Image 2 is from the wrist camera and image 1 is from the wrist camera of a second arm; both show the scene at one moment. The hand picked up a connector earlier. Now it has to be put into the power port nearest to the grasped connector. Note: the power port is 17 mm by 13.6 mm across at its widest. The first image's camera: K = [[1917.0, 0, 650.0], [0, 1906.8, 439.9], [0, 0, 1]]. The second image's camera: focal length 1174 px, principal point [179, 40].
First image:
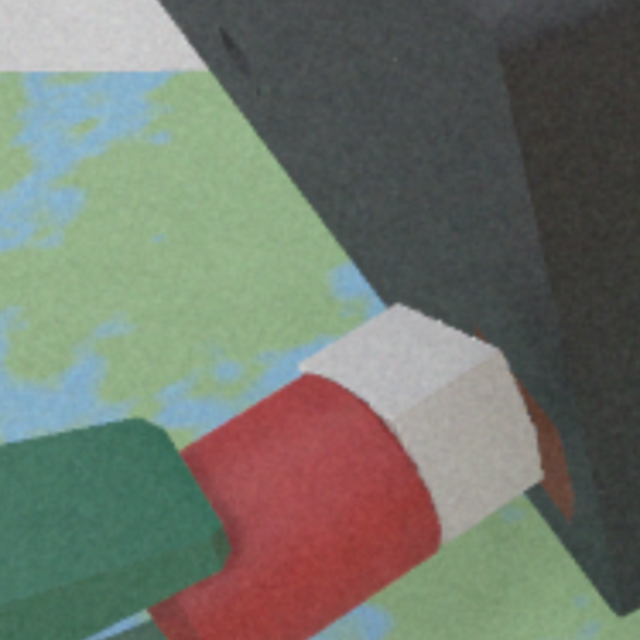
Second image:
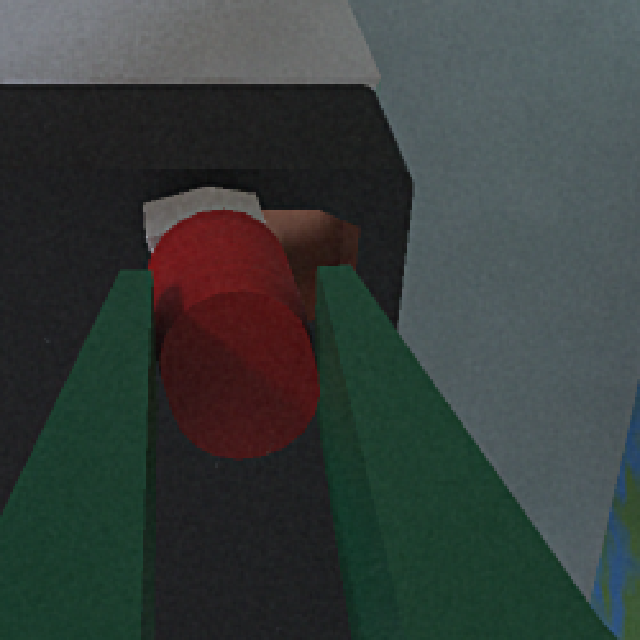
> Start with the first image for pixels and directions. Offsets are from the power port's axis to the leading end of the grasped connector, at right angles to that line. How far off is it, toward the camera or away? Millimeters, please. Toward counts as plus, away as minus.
+12 mm
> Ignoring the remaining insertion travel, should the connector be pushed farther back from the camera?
Yes.
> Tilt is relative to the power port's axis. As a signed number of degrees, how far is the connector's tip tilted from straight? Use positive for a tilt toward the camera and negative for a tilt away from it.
-7°
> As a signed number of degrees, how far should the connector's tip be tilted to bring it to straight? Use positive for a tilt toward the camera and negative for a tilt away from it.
+7°
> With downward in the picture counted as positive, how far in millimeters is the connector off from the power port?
-5 mm
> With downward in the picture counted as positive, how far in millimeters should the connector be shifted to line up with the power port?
+5 mm
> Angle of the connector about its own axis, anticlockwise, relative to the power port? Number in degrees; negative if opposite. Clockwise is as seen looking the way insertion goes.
15
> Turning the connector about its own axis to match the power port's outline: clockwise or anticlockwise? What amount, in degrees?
Clockwise, 15 degrees
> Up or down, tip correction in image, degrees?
Down 8°
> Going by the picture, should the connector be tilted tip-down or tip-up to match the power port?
tip-down
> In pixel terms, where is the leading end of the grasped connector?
[478, 392]
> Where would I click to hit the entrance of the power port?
[528, 432]
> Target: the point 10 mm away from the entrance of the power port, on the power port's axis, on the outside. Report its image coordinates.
[426, 479]
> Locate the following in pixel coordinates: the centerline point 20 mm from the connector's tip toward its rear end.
[271, 525]
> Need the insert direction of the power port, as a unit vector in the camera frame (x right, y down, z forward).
[0.87, -0.42, 0.26]
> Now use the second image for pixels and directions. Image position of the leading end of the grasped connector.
[213, 250]
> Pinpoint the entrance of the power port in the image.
[303, 267]
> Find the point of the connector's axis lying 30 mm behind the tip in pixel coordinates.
[240, 375]
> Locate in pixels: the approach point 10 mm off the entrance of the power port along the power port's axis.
[314, 315]
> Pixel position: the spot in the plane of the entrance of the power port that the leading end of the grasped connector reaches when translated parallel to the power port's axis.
[211, 228]
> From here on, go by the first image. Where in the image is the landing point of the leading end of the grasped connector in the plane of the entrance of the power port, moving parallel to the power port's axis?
[533, 367]
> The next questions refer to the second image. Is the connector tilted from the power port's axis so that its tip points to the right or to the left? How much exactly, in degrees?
Left, 3 degrees
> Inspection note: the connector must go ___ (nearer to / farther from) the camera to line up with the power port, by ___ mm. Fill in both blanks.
Farther from, 8 mm
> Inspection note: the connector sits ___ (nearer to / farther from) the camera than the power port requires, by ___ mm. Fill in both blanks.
Nearer to, 8 mm
